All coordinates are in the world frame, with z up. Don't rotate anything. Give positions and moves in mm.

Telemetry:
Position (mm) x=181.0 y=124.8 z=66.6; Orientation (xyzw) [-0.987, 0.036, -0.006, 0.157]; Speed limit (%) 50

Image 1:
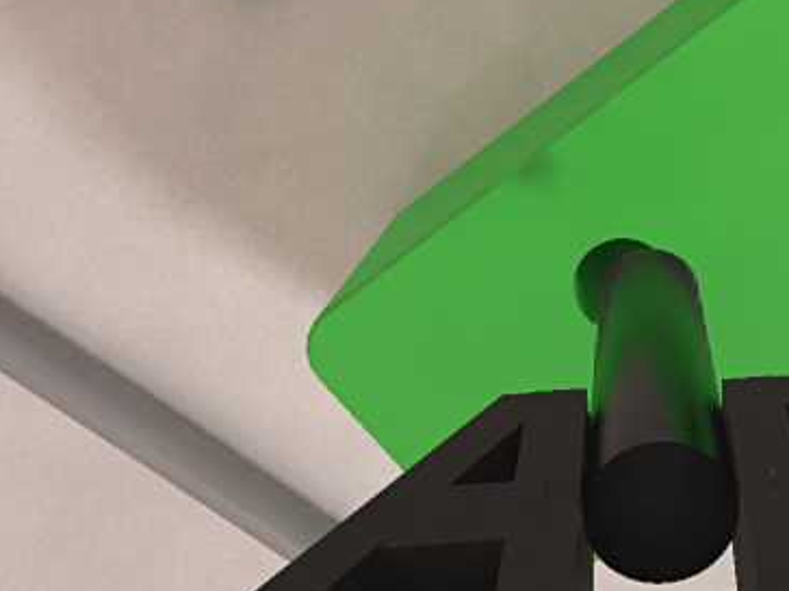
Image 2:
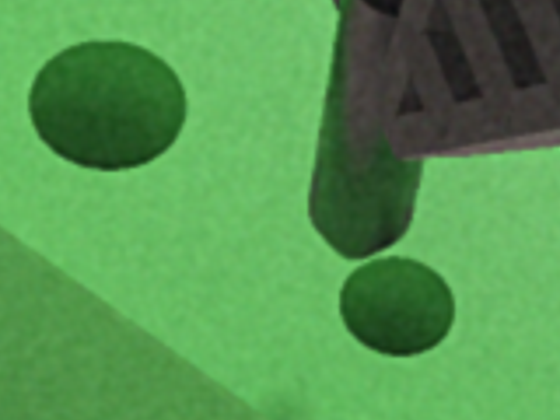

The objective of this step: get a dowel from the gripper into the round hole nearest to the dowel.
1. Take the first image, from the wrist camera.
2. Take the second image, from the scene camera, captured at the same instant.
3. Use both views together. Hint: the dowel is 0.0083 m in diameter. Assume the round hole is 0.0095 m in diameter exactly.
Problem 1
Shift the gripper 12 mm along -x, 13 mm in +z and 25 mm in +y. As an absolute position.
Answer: x=169.0 y=149.8 z=79.6

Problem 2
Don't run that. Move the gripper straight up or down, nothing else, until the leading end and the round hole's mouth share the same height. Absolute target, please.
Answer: x=181.0 y=124.8 z=59.1
